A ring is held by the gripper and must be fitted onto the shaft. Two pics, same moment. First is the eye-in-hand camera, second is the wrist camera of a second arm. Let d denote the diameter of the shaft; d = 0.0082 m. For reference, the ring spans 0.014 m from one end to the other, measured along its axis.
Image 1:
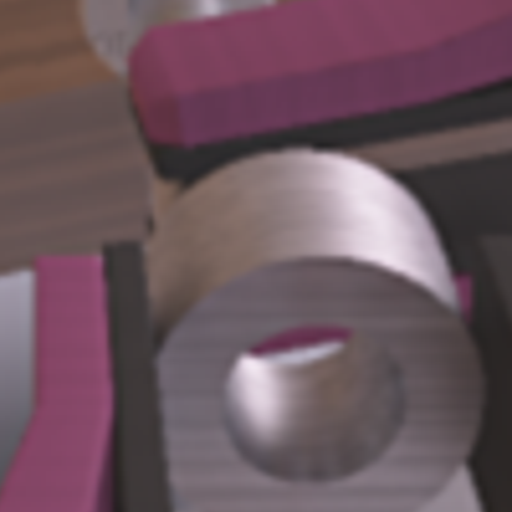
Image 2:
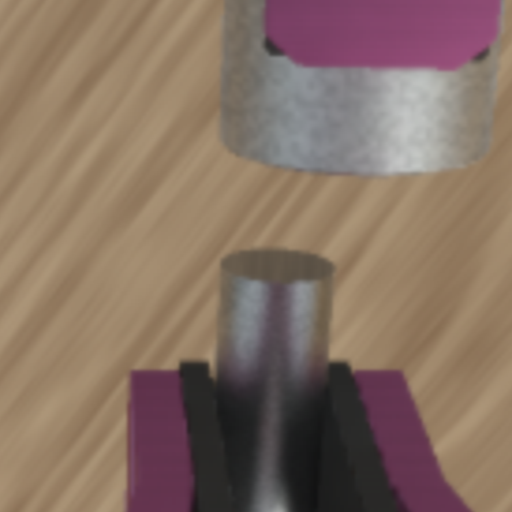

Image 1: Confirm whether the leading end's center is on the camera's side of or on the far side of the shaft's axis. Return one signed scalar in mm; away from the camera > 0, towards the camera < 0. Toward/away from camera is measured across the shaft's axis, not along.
-4
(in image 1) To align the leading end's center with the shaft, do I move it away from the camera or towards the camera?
Away
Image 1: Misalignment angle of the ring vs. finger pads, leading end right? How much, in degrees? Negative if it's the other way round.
0
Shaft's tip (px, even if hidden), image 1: (228,287)
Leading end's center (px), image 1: (288,290)
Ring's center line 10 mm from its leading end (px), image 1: (307,372)
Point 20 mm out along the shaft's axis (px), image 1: (256,445)
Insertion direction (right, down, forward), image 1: [0.03, -0.46, 0.89]
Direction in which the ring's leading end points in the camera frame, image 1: [0.03, -0.47, 0.88]
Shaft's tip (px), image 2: (277,265)
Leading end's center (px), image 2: (352,144)
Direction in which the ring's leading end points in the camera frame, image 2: [0.00, 0.92, 0.40]
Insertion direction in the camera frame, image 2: [-0.01, 0.92, 0.40]
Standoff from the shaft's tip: 10 mm
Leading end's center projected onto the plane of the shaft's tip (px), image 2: (341,280)
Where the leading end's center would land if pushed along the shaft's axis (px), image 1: (273,222)
